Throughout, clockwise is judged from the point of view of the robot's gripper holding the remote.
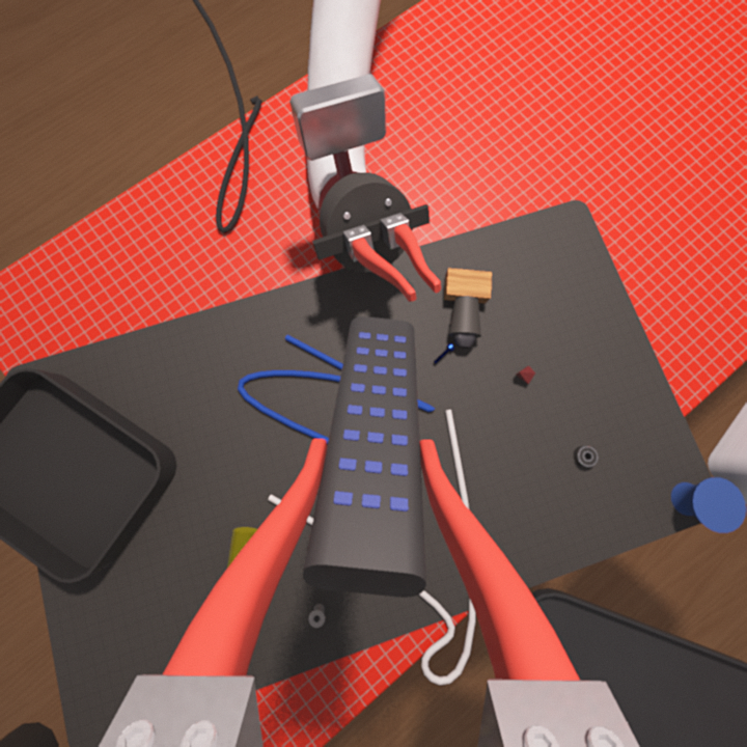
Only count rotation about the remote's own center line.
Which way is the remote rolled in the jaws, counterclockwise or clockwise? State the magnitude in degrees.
Clockwise, 5°
